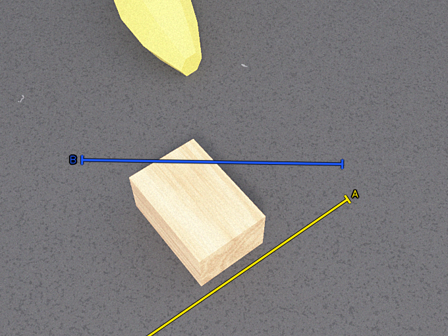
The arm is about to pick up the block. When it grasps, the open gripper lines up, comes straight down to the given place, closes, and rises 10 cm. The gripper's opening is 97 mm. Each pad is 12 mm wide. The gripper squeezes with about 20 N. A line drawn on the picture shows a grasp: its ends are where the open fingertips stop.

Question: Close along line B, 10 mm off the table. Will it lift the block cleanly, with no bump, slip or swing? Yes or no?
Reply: No
